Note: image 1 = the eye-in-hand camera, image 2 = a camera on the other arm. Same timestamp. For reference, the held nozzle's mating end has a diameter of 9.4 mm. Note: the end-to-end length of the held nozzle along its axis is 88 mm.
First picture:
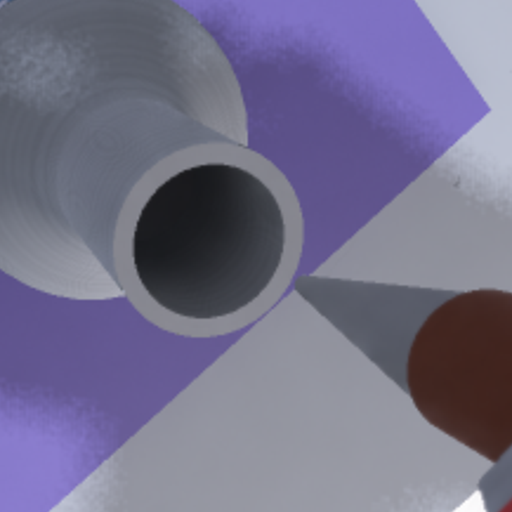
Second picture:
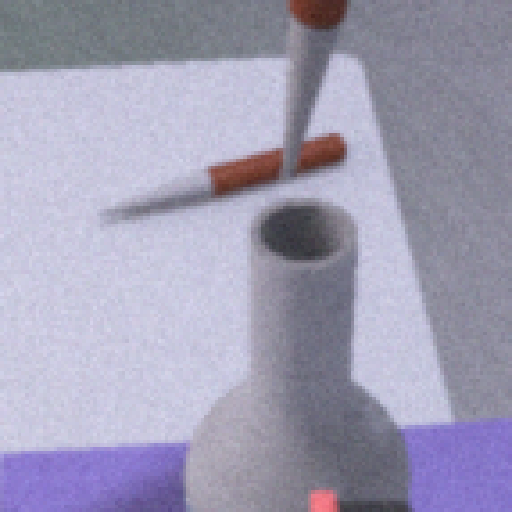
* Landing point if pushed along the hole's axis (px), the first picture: (254, 247)
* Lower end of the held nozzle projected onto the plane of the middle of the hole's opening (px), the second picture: (285, 245)
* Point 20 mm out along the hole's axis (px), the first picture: (265, 290)
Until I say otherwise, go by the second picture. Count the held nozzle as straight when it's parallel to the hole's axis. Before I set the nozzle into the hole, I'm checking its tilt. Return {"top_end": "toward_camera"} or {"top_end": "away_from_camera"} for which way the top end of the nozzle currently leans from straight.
{"top_end": "toward_camera"}
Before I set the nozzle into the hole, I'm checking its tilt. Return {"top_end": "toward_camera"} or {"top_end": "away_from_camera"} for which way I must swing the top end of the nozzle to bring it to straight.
{"top_end": "away_from_camera"}
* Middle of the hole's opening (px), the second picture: (303, 232)
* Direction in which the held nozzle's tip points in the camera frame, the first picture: [-0.13, -0.27, 0.95]
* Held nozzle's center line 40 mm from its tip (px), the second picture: (317, 7)
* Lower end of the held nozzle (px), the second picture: (286, 180)
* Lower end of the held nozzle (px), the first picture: (303, 284)
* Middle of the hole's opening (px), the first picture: (209, 243)
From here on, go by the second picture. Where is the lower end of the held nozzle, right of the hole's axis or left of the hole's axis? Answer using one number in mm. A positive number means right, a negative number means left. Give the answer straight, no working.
-3.6
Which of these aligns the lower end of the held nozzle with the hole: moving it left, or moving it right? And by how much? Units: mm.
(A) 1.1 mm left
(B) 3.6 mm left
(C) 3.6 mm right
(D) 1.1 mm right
C
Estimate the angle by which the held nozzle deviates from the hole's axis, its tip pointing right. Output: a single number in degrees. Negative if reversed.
-7.2
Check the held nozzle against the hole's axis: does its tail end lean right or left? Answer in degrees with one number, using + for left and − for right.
-7.2
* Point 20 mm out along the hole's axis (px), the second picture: (305, 151)
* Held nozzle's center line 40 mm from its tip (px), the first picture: (482, 365)
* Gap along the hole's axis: 16.1 mm
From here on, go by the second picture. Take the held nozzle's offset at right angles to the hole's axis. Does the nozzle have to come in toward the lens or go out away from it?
out
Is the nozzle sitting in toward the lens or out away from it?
in
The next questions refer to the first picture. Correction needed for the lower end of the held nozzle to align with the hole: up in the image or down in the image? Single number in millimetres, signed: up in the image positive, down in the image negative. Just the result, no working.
0.7
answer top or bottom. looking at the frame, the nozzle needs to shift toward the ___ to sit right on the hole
top
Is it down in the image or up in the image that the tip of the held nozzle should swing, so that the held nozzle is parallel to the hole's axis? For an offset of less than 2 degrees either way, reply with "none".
Up
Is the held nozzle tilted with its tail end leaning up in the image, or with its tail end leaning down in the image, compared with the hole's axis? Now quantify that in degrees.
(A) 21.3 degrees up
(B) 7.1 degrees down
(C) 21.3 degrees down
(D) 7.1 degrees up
D
